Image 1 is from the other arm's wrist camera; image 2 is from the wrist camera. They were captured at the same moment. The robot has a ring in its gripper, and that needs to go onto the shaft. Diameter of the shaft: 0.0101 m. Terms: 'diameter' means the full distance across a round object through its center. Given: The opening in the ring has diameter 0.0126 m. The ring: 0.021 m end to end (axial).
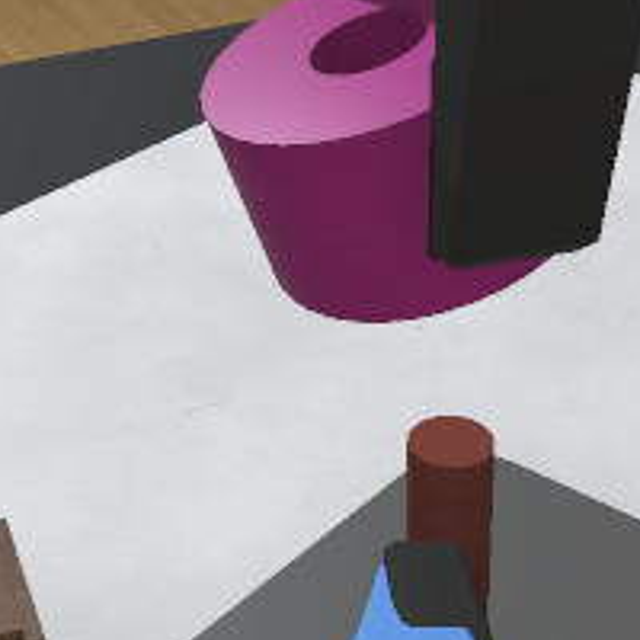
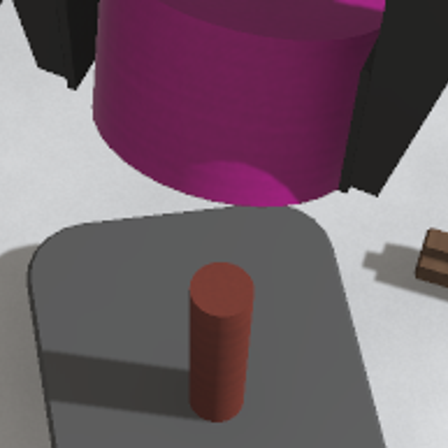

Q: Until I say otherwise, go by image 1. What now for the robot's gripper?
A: Tilt the ring's top 17.8° to the right and 8.0° further from the camera, pivoting on its leading end. Shift the ring 2.8 mm to the right and 2.9 mm further from the camera. Then push it straight on.
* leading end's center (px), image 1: (431, 212)
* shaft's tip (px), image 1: (451, 440)
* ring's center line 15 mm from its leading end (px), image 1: (388, 93)
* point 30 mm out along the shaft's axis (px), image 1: (457, 206)
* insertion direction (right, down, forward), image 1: [0.01, 0.93, 0.38]
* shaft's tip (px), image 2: (222, 289)
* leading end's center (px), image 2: (228, 128)
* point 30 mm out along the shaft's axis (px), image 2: (229, 156)
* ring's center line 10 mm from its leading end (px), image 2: (240, 55)
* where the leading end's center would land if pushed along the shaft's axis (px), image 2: (221, 267)
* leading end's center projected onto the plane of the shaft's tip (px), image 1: (426, 454)
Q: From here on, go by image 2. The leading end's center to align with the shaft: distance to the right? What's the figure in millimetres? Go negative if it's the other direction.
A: 0.3
